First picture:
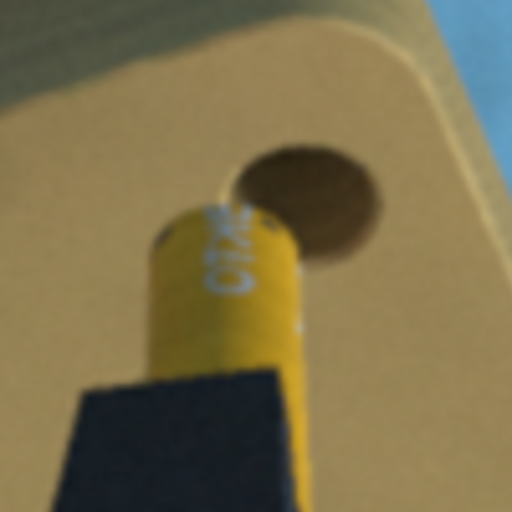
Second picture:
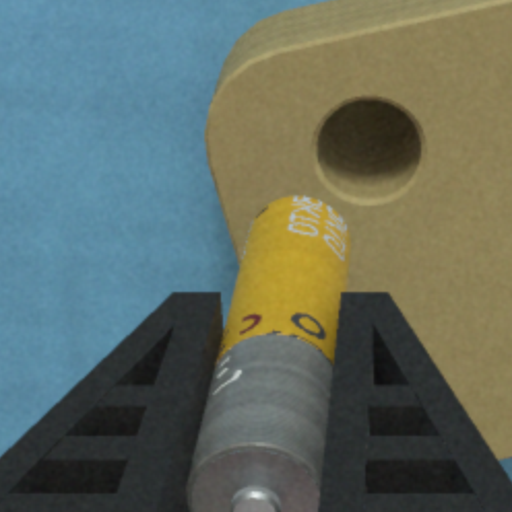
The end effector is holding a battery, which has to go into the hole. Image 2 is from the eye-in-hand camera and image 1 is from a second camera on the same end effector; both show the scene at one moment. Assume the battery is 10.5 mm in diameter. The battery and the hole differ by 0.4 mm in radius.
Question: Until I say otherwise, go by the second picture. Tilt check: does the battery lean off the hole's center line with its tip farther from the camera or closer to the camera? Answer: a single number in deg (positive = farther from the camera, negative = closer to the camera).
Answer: -2
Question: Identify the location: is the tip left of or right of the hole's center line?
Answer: Left
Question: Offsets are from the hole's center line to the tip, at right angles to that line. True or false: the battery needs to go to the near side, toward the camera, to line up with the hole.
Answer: True
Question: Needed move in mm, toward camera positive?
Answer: 6 mm
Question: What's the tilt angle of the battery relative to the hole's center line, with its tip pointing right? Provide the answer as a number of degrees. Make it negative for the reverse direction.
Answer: 2
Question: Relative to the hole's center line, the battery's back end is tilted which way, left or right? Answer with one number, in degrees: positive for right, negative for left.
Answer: -2
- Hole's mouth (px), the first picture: [301, 208]
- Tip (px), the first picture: [223, 259]
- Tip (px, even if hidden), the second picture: [299, 242]
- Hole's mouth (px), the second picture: [369, 151]
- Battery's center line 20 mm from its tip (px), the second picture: [283, 339]
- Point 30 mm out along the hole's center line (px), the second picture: [371, 269]
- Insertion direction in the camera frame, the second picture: [-0.03, -0.49, 0.87]
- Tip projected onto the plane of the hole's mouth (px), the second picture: [303, 199]
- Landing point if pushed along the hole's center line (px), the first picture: [216, 145]
